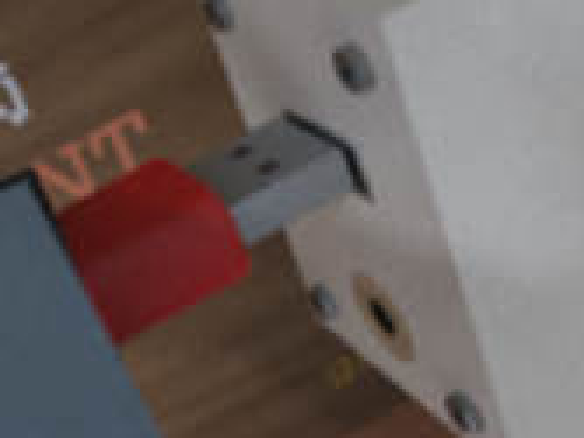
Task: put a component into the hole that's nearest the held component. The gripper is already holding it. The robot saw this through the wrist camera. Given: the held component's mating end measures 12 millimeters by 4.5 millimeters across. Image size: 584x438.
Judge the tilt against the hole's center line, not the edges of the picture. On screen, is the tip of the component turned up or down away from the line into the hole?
up
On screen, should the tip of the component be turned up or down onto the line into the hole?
down
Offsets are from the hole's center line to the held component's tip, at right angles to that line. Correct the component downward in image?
Yes
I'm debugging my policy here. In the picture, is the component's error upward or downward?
Upward
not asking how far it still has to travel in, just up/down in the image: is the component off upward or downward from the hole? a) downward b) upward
b
